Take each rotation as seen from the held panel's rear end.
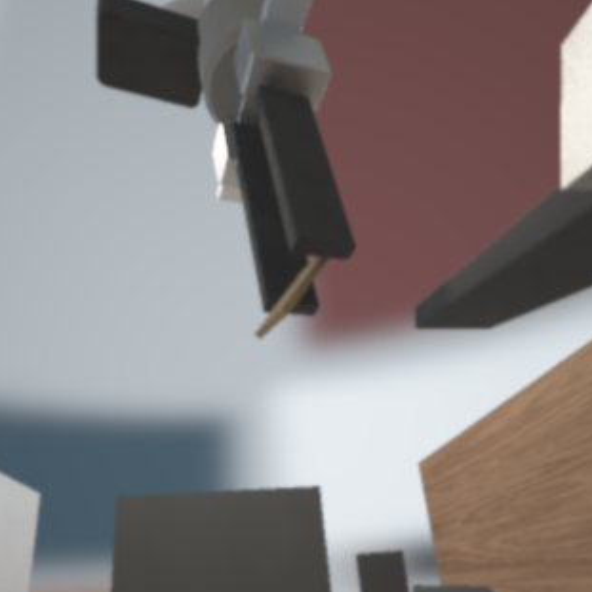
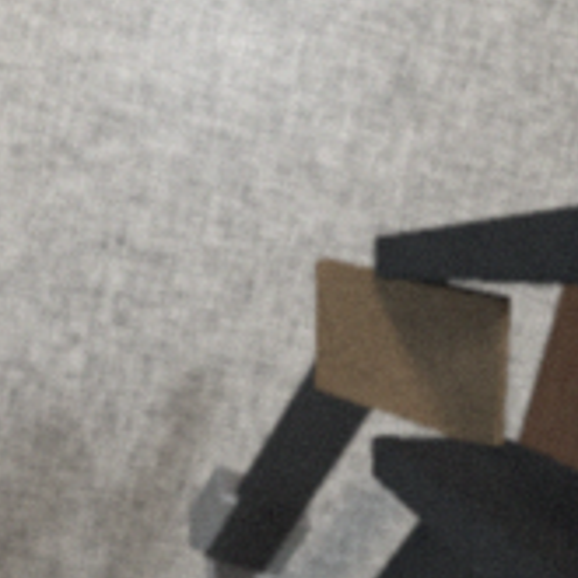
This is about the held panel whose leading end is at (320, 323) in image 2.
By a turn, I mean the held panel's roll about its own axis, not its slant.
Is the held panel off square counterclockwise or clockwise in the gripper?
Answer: counterclockwise
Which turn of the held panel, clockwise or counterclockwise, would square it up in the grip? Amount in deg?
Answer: 13 degrees clockwise
